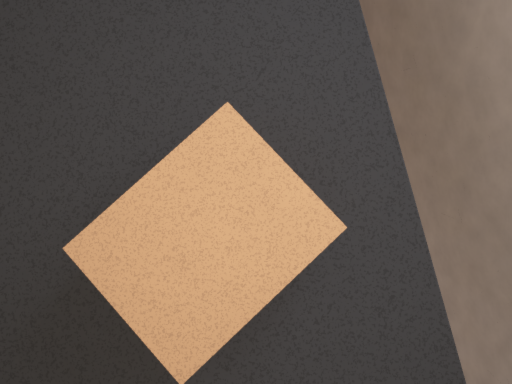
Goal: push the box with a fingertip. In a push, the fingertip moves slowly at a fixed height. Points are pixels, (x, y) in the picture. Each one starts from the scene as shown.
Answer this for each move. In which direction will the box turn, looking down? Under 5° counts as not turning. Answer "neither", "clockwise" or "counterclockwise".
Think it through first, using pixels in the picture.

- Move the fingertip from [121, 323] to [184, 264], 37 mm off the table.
Center of mass: [210, 238]
Looking along the push, its line passes 1 mm right of the center of mass.
That leaves almost no lever to turn it.
Answer: neither

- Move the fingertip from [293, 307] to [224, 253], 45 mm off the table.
Center of mass: [210, 238]
Looking along the push, its line passes 2 mm left of the center of mass.
That leaves almost no lever to turn it.
Answer: neither
